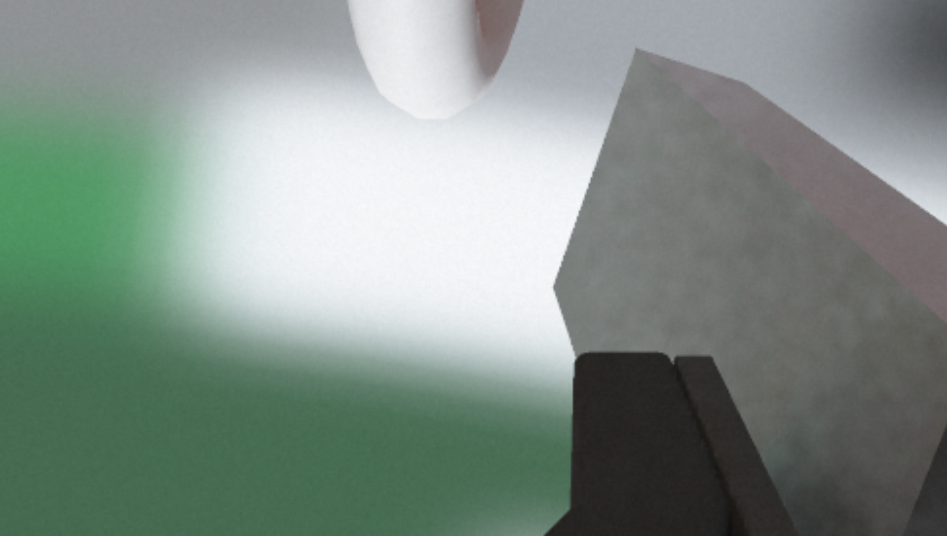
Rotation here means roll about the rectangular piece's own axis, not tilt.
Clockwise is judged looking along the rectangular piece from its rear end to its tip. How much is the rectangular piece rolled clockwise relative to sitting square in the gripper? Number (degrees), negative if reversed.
18
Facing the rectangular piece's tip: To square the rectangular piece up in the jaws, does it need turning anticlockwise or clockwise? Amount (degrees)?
18° clockwise
